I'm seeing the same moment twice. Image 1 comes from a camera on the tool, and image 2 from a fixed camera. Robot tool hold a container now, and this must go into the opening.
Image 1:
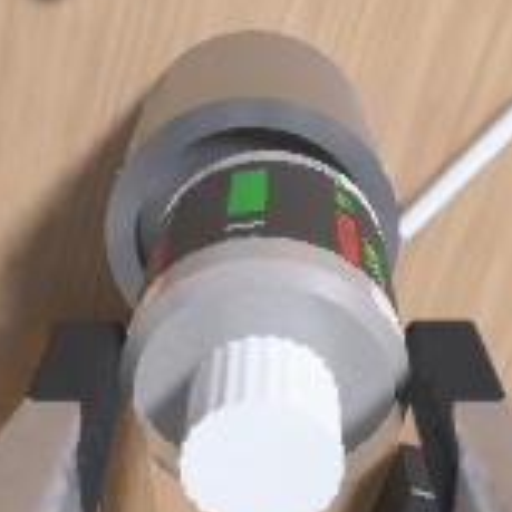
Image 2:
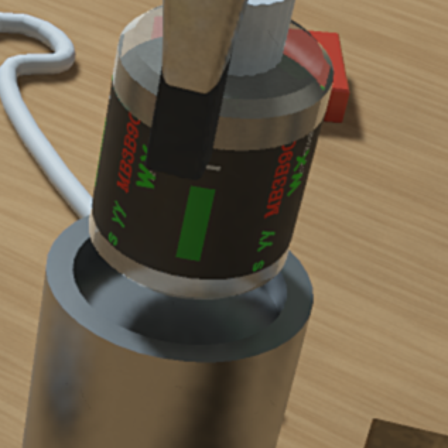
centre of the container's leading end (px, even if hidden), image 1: (269, 252)
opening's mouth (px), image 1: (252, 240)
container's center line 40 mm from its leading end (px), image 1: (263, 411)
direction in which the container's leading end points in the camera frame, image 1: [0.03, -0.41, 0.91]
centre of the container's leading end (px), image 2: (185, 244)
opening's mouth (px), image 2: (179, 278)
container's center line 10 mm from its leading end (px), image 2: (196, 195)
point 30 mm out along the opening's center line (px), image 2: (209, 124)
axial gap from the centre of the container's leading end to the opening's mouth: 5.2 mm
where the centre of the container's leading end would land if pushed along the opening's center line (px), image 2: (180, 269)
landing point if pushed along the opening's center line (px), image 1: (268, 237)
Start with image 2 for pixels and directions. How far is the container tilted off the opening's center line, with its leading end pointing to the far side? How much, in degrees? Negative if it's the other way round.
+2
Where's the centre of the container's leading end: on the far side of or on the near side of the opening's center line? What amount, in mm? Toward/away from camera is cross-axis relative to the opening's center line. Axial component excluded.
far side, 2.5 mm
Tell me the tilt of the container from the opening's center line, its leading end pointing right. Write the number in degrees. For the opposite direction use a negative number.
-1
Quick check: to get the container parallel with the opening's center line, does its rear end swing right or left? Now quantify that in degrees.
left, 1 deg
